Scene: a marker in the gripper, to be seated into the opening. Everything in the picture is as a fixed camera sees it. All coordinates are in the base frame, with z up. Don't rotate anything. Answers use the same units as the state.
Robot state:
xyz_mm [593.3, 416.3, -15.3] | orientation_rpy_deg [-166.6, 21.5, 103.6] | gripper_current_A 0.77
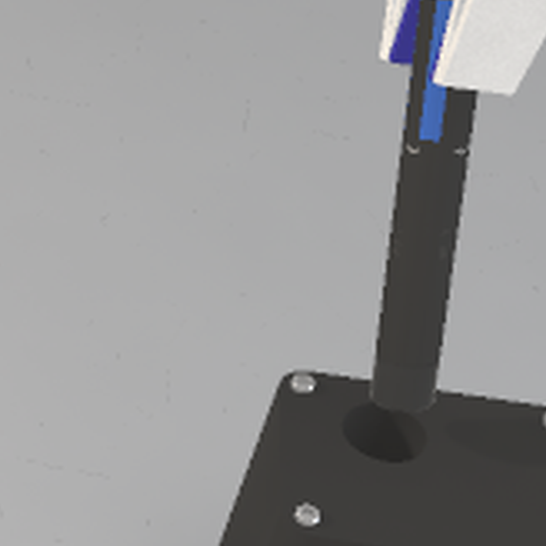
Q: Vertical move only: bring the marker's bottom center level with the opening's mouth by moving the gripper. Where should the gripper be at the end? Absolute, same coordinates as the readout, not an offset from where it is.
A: [593.3, 416.3, -24.8]
